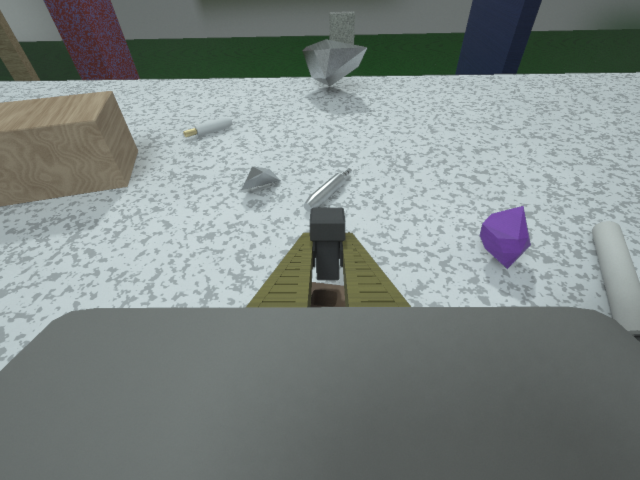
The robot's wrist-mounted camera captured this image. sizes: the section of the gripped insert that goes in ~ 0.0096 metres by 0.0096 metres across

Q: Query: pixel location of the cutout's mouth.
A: (324, 297)
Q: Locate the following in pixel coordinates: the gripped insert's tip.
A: (327, 274)
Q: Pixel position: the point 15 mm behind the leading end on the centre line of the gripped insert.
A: (327, 243)
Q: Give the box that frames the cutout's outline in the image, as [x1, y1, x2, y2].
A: [308, 288, 338, 307]
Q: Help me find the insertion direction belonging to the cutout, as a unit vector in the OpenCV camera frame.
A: [-0.02, 0.89, 0.46]
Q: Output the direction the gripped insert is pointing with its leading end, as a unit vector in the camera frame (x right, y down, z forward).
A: [0.02, 0.87, 0.48]
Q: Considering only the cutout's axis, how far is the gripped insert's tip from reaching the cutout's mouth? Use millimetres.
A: 7.9 mm
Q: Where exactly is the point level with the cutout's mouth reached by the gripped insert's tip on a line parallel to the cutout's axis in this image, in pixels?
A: (327, 289)
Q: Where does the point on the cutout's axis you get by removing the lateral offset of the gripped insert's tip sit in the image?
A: (324, 282)
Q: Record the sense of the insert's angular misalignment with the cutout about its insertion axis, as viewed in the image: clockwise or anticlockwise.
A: anticlockwise
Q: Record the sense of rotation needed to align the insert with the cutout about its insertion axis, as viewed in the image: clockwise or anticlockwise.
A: clockwise
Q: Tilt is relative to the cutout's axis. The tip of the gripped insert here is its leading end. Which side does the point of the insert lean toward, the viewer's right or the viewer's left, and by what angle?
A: The viewer's right, 2°
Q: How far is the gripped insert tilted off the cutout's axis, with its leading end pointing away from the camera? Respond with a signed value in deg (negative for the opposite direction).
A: 2
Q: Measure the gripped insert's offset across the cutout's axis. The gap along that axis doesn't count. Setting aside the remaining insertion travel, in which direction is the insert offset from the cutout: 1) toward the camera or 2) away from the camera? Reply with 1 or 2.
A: 2
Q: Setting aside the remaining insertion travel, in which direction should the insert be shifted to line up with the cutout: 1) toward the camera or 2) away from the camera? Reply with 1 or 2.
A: 1
